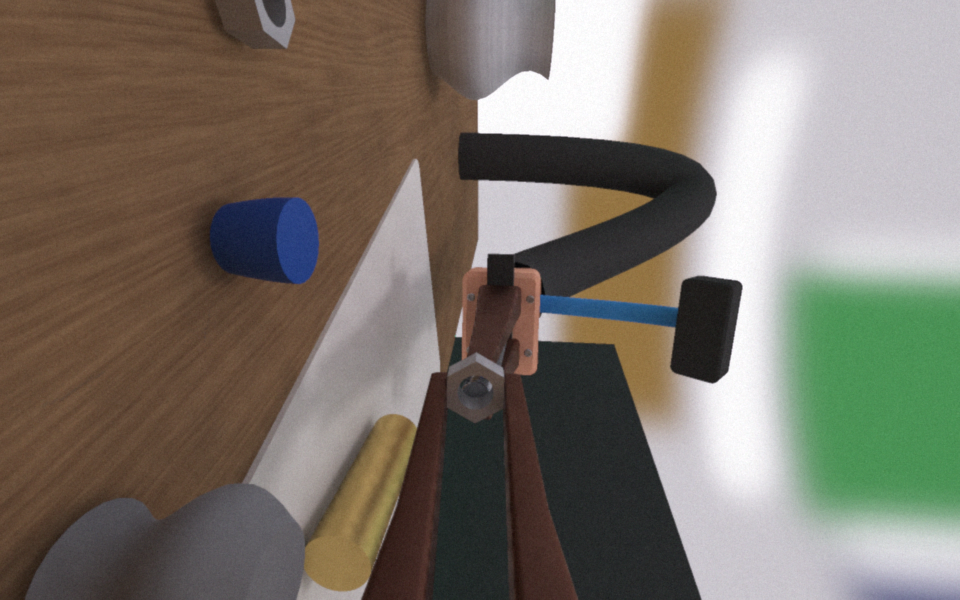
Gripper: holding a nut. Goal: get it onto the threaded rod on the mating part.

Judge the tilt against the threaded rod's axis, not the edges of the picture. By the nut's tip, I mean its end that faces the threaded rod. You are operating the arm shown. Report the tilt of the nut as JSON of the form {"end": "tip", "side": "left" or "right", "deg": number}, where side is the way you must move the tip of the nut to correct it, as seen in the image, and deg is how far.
{"end": "tip", "side": "right", "deg": 7}
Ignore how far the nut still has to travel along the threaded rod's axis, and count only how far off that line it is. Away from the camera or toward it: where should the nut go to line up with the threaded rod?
Away from it
